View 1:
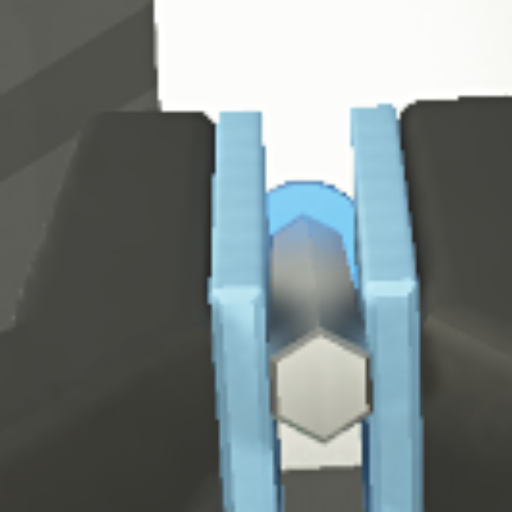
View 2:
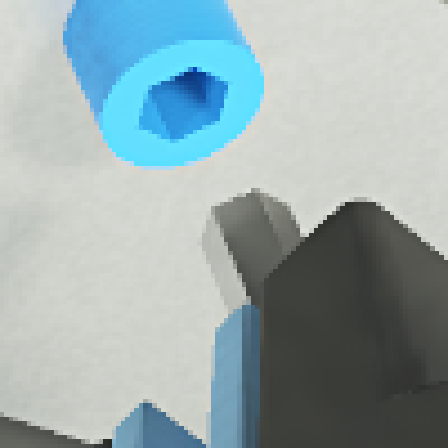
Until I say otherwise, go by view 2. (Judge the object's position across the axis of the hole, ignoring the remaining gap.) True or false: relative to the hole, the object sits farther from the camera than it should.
True
